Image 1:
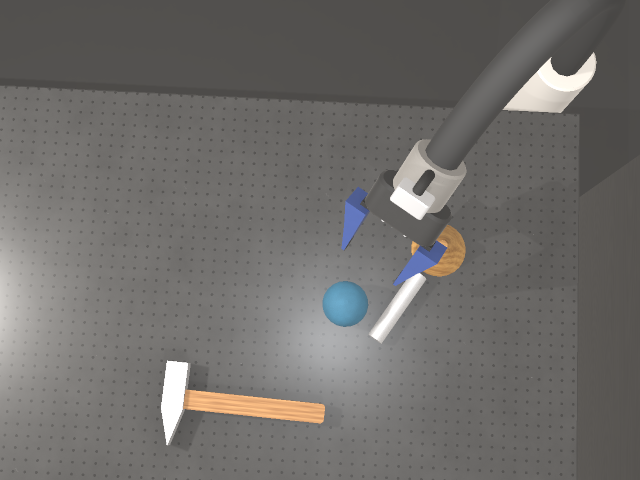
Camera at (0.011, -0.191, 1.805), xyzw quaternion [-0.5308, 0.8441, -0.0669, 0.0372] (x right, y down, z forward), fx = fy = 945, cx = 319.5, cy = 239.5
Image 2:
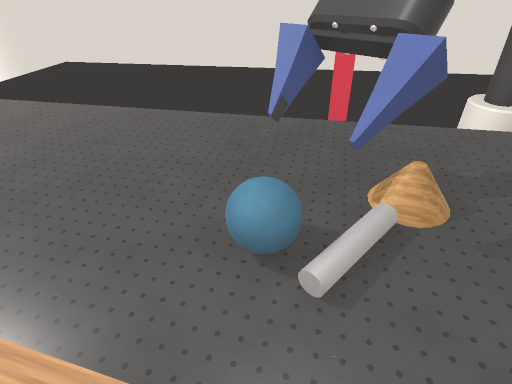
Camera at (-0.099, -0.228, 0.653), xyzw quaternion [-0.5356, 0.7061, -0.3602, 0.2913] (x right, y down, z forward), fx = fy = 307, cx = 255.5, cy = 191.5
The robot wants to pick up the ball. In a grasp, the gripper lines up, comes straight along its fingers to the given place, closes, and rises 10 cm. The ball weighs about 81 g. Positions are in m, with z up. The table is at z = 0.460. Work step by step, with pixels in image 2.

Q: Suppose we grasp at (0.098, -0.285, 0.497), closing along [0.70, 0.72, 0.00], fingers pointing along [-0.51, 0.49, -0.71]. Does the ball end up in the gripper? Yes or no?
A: Open fingertips: (228, 192) and (311, 218)
Their height above the table: 0.037 m
Way in: clear.
The fingers overlap it by 0.023 m from their tips.
Width at the pads: 0.060 m
Once gripped, the pads press on it about 15° from head-on.
Weight: about 81 g
Center of mass: (263, 215)
The pads can hold that.
Answer: Yes
